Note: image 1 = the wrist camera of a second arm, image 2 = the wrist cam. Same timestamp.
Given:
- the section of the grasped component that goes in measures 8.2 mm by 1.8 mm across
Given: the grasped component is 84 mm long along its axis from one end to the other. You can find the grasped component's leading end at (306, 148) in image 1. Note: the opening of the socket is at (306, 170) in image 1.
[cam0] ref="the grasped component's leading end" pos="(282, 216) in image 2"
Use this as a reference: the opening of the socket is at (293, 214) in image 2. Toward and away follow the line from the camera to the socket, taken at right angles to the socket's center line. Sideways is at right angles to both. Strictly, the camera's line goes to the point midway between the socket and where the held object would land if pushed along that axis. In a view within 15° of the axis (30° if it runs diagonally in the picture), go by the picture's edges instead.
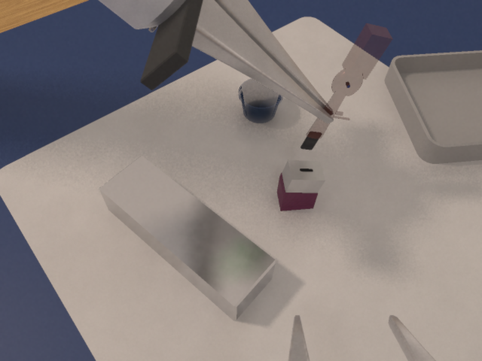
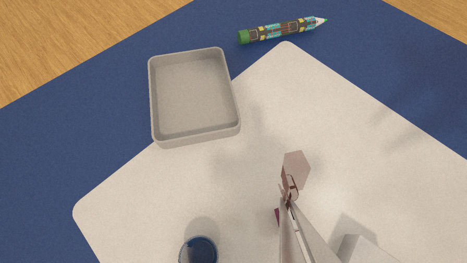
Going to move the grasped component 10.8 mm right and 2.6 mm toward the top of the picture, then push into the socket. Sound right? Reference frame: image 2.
No. Tilt the grasped component's tail end 4° right and 6° toward the bottom of the picture, pivoting on its tip. Then make that move, and slide it straight in.
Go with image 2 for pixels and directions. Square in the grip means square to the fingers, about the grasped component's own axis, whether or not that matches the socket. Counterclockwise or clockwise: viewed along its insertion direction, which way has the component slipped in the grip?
It has slipped counterclockwise in the grip.
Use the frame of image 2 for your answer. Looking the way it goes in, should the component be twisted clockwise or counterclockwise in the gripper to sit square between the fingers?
It should be twisted clockwise in the gripper.
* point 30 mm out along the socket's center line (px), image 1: (323, 138)
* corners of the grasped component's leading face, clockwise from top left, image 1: (300, 146), (311, 148), (312, 150), (300, 148)
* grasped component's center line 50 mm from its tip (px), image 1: (344, 86)
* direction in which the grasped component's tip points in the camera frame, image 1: [-0.29, 0.60, 0.74]
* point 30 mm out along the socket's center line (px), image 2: (301, 205)
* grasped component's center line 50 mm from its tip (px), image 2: (289, 189)
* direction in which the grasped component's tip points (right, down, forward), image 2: [0.09, 0.64, 0.76]
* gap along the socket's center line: 7.5 mm
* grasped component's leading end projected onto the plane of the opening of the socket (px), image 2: (280, 218)
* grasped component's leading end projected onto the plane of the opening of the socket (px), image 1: (302, 156)
